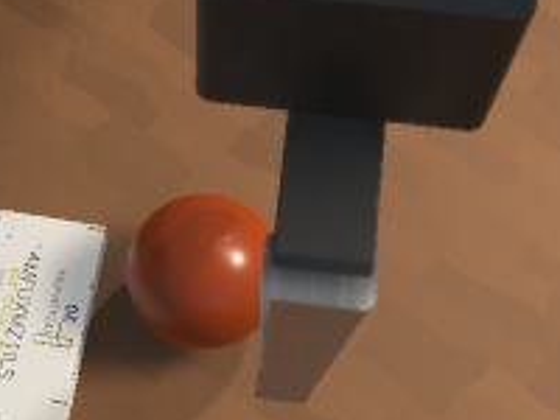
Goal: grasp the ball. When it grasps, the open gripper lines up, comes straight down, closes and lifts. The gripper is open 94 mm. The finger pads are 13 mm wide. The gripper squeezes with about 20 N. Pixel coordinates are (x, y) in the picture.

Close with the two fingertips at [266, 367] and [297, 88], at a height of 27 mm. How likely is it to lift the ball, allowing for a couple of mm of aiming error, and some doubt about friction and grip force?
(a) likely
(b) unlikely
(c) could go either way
b
